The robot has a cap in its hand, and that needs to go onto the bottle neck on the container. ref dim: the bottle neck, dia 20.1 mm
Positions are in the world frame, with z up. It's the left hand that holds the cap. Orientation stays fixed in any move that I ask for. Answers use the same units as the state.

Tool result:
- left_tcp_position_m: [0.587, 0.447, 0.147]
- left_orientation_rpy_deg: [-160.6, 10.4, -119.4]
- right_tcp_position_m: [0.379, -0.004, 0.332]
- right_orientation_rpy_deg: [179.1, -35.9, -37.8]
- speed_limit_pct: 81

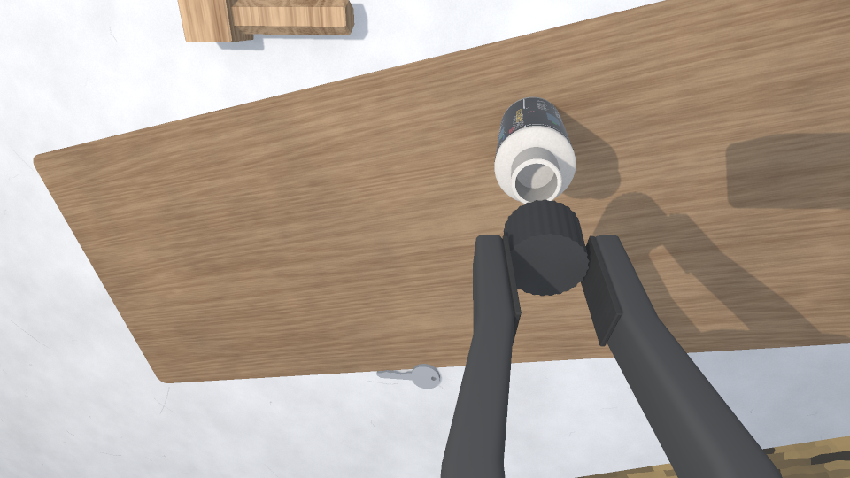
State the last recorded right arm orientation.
[179.1, -35.9, -37.8]
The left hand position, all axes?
[0.587, 0.447, 0.147]
